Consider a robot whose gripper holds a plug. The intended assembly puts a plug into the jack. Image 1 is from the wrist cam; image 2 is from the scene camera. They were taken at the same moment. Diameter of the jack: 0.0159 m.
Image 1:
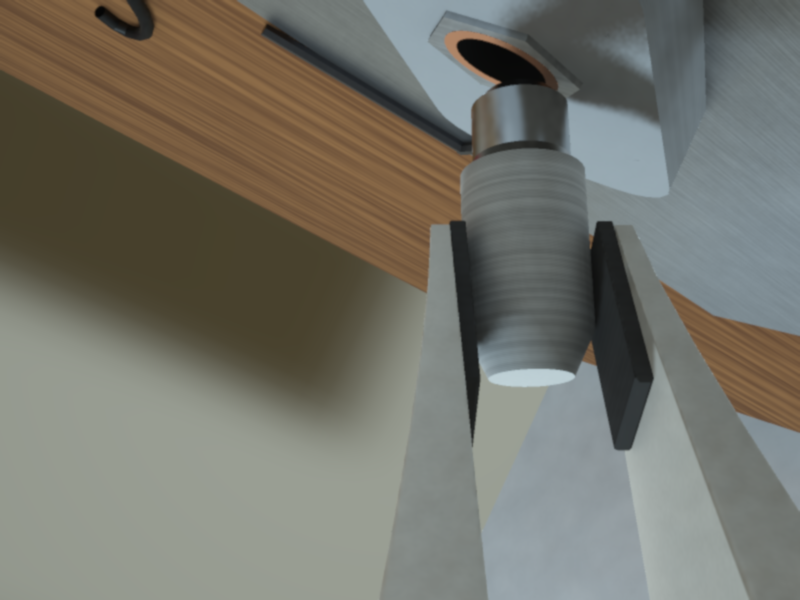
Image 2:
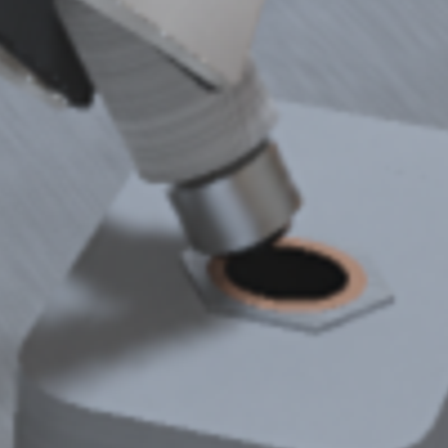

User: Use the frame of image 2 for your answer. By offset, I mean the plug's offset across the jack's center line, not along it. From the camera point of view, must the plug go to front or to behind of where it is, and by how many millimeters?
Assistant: To front, 2 mm
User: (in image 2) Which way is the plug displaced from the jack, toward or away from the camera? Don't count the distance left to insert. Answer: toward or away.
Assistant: away
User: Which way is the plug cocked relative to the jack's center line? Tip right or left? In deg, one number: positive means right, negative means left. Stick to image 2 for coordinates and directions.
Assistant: 28
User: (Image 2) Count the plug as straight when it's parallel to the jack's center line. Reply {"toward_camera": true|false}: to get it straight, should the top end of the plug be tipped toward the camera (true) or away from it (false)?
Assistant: {"toward_camera": true}
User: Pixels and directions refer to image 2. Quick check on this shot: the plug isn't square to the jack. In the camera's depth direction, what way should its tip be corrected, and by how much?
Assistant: Away from the camera, 3°
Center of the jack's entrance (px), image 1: [500, 64]
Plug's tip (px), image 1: [518, 96]
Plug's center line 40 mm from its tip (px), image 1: [529, 336]
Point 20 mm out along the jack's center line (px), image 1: [448, 174]
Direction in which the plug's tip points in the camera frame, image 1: [0.00, -0.96, 0.29]
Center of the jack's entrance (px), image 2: [286, 273]
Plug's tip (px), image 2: [254, 237]
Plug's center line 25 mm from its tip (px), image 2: [171, 68]
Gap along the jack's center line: 4 mm
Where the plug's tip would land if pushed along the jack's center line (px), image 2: [252, 263]
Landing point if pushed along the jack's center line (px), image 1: [528, 75]
